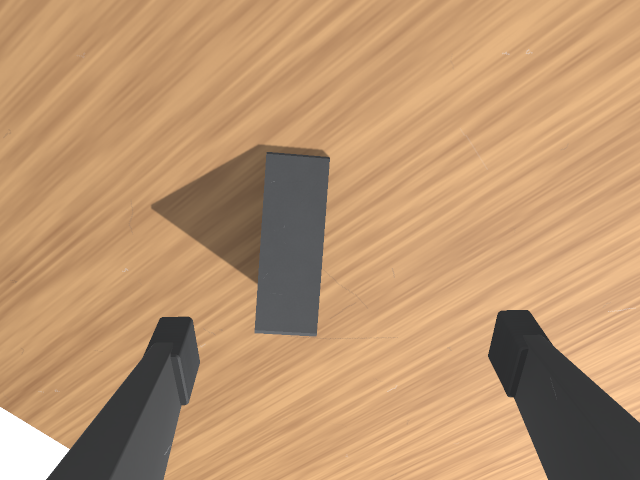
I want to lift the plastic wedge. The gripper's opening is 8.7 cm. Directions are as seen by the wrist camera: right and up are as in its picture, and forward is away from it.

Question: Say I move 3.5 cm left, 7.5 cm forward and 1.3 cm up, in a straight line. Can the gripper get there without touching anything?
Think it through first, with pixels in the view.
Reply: Path of the gripper's tip: [345, 337] to [259, 274]
Height above the table: 11.7 cm to 4.4 cm
Nothing is in the way.
Answer: Yes.
